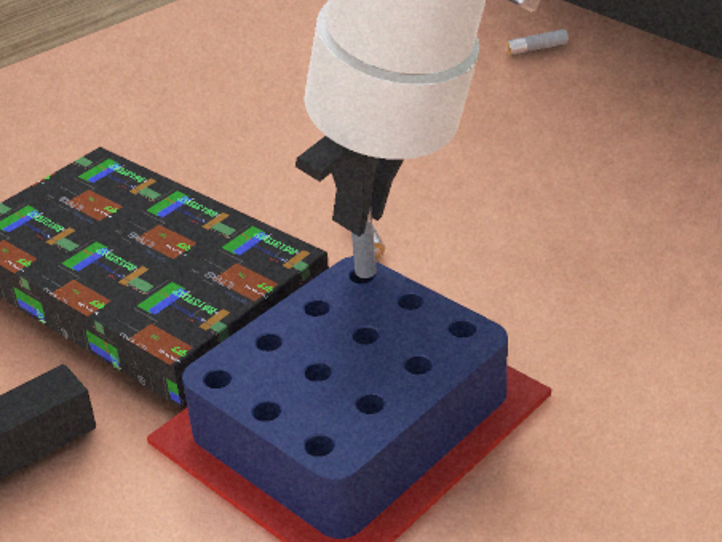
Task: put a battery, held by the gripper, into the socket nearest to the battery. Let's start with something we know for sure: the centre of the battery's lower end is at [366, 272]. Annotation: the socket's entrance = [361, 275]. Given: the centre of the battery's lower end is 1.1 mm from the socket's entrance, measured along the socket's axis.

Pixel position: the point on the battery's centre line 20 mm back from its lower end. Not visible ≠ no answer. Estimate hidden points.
[362, 238]

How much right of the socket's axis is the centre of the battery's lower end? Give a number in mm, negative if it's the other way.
2

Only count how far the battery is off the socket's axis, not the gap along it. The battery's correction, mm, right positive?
-2 mm

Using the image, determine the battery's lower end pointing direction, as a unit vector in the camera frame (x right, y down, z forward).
[0.08, 0.84, 0.54]

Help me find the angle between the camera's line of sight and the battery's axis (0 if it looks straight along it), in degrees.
53°

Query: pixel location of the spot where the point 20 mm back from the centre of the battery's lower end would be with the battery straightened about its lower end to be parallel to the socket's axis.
[363, 238]

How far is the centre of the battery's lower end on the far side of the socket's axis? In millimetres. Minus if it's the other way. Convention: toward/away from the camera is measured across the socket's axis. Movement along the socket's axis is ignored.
1

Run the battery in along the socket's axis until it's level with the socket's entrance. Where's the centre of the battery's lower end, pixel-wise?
[366, 273]

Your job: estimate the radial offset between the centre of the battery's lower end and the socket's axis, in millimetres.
2 mm
